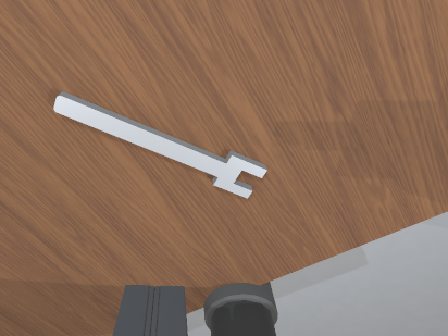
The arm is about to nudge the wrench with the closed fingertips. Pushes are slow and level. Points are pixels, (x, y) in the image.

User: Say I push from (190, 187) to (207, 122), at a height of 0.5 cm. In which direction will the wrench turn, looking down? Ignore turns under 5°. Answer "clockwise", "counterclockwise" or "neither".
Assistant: counterclockwise
